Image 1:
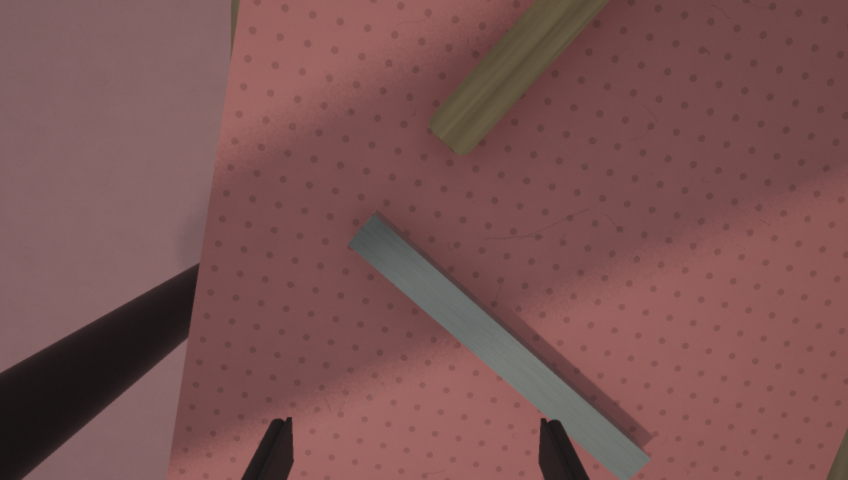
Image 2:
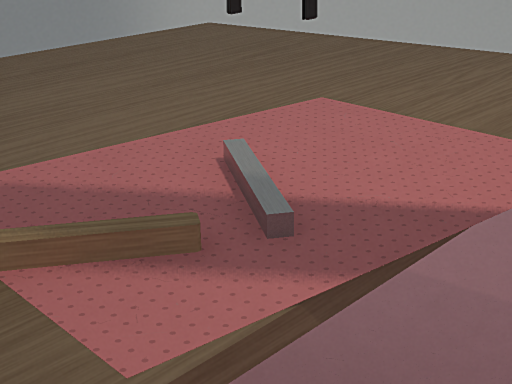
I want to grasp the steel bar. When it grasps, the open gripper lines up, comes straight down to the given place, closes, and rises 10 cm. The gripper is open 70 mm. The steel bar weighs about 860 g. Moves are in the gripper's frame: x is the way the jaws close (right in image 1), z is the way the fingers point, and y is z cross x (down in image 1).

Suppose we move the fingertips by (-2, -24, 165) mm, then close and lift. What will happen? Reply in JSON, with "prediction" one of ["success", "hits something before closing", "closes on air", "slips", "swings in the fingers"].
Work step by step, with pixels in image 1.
Open fingertips: (354, 243) and (474, 244)
Their height above the table: 9 mm
Way in: a finger hits the steel bar at (351, 239).
Answer: {"prediction": "hits something before closing"}

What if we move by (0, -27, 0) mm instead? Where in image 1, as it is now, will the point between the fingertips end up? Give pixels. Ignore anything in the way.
(417, 349)

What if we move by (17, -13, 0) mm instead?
(478, 397)

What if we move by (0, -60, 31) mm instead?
(418, 214)

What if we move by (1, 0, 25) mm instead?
(420, 397)

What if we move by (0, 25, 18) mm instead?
(416, 477)

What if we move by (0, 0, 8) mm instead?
(416, 425)

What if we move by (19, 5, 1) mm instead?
(481, 453)

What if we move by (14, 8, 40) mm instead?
(455, 398)
